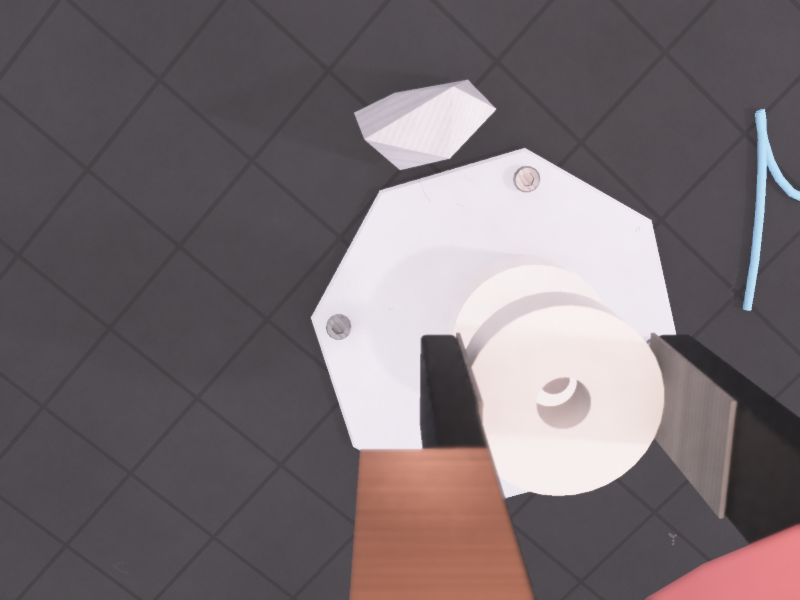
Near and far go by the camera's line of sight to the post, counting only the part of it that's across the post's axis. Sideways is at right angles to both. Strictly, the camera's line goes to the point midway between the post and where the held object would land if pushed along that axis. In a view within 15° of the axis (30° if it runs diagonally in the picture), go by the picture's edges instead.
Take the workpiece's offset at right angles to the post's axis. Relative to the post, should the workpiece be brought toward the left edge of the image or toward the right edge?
It should be brought toward the right edge.
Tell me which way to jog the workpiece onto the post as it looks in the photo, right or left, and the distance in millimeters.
Right, 1 millimeter
